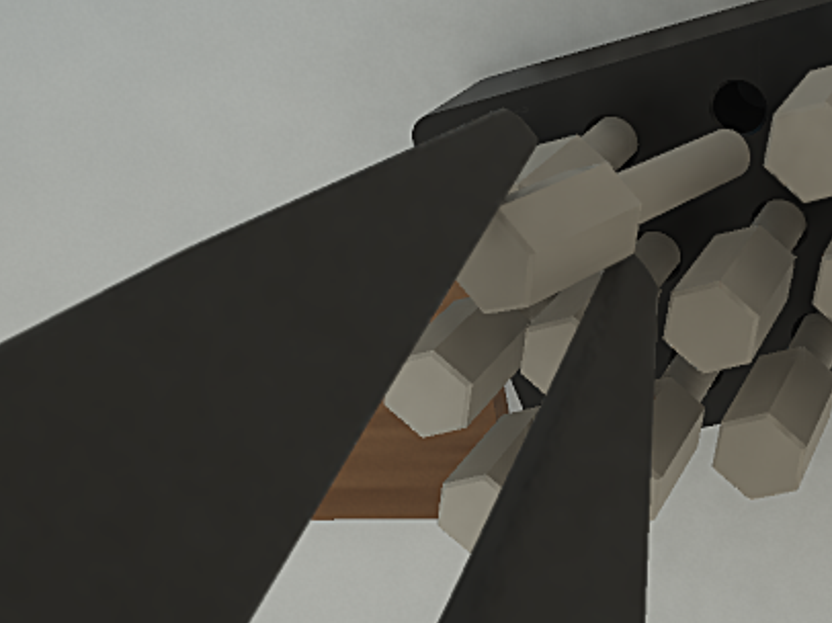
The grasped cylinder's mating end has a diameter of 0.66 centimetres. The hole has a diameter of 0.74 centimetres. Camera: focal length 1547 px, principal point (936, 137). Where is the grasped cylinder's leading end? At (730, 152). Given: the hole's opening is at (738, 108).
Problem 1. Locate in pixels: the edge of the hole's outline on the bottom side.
(739, 134)
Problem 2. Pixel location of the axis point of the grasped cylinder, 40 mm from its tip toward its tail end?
(532, 242)
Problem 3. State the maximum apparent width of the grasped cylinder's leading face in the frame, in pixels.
42 px
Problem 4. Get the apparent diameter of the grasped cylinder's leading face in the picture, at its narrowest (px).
34 px
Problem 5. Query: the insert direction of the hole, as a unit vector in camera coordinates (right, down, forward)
[0.15, -0.30, 0.94]
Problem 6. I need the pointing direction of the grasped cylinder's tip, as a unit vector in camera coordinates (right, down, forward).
[0.42, -0.24, 0.88]
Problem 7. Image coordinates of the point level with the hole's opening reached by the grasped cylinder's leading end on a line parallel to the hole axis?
(750, 129)
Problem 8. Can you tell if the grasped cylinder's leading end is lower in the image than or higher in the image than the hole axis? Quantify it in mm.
Lower, 3 mm
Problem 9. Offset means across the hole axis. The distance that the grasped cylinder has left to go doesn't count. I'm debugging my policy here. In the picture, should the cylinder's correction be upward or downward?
Upward
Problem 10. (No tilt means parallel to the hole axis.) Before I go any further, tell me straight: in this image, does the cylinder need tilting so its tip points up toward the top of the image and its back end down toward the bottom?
Yes
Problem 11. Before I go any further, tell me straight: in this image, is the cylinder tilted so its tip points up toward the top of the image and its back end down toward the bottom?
No
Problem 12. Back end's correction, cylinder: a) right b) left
a
